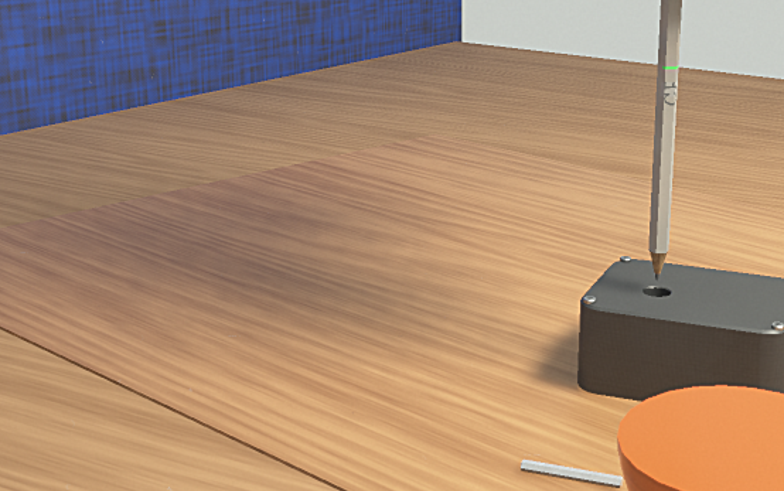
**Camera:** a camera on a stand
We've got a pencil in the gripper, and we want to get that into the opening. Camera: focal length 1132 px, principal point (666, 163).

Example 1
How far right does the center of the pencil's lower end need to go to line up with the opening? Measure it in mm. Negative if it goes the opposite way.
0
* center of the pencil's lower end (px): (657, 280)
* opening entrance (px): (657, 291)
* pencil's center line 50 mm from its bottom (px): (662, 166)
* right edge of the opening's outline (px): (671, 292)
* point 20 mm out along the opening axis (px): (659, 247)
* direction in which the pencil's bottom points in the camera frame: [-0.05, 0.97, 0.25]
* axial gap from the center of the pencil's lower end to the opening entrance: 5 mm
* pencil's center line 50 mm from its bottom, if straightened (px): (663, 166)
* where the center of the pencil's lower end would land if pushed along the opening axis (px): (656, 292)
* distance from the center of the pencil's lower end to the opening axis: 1 mm
